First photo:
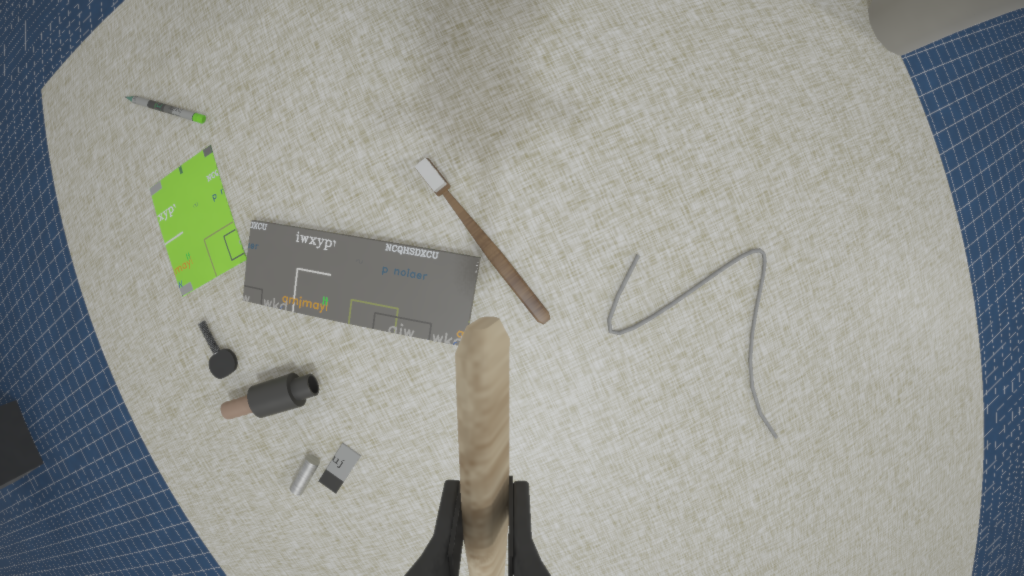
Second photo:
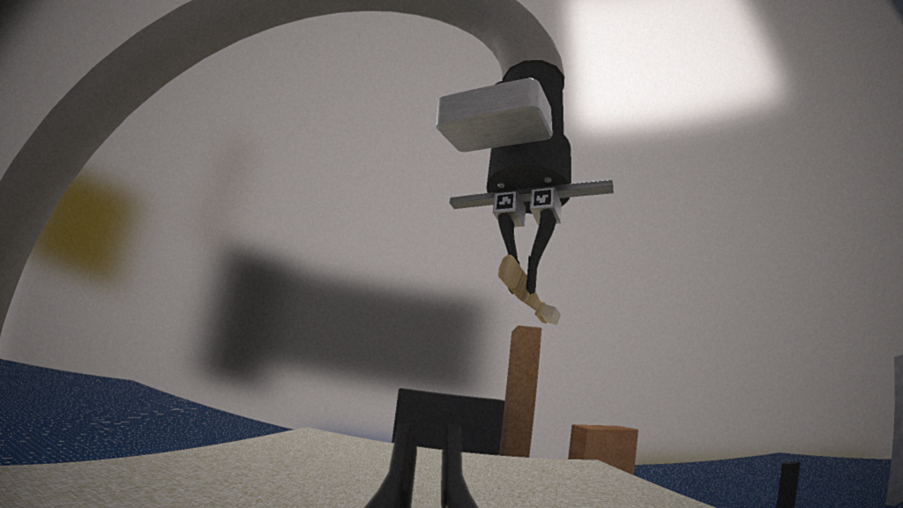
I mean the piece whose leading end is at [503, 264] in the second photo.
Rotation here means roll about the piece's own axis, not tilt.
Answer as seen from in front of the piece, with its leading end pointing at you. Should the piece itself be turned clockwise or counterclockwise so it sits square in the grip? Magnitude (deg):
Counterclockwise, 17.0 degrees
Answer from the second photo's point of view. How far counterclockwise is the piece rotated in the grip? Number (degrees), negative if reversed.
-17.0
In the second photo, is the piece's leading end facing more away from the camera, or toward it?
Toward
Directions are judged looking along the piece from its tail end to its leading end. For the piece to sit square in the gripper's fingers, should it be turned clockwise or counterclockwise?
Clockwise
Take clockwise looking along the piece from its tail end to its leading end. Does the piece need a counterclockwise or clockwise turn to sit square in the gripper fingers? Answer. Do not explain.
Clockwise
